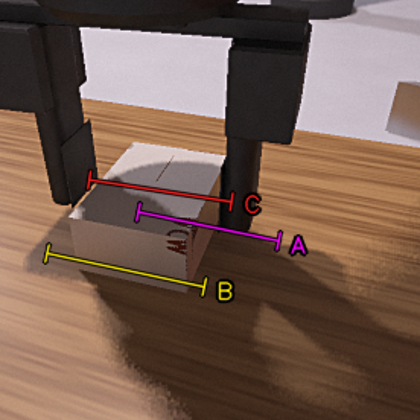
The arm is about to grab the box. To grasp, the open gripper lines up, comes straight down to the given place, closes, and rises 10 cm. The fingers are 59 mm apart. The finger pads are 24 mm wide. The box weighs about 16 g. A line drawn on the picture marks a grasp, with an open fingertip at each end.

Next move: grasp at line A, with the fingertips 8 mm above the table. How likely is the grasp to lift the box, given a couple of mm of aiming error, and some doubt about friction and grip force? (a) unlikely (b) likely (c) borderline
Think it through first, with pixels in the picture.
Open fingertips: (138, 211) and (278, 240)
Way in: a finger hits the box at (121, 193).
Answer: a
